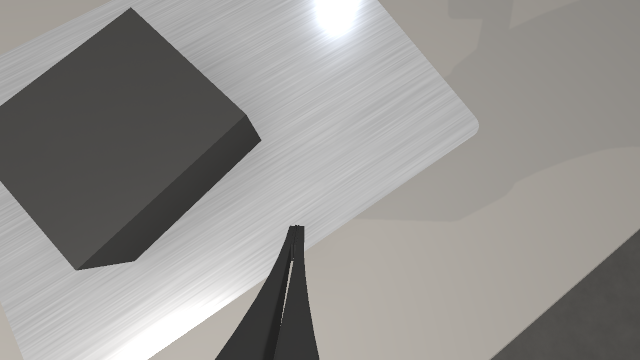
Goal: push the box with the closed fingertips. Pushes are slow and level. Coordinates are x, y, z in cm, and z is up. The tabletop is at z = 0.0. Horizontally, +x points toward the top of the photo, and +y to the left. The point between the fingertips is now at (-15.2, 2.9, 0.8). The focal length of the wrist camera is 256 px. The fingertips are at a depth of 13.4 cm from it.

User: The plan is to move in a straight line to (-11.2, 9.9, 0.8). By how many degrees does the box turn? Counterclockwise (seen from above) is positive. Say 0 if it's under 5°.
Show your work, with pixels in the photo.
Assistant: The push goes from (297, 231) to (171, 159).
In the photo, it goes mostly left.
The center of mass is at (132, 138). Projected to the push's height, it's at (144, 144).
The push's line passes through the center of mass.
Pushing left, through the center of mass, slides it with almost no turn.
Answer: 0

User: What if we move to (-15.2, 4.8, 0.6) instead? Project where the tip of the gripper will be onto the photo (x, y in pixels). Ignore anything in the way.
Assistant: (260, 232)

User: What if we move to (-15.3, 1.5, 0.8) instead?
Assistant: (323, 234)
